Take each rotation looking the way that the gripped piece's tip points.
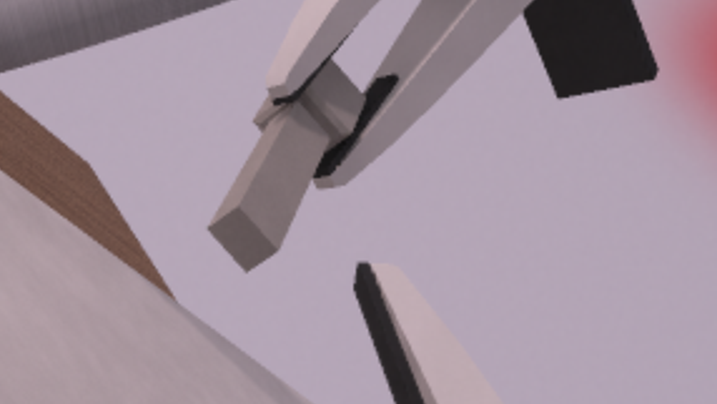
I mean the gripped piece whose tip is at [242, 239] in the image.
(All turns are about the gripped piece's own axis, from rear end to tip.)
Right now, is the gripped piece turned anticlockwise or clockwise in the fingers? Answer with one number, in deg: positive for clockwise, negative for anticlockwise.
17
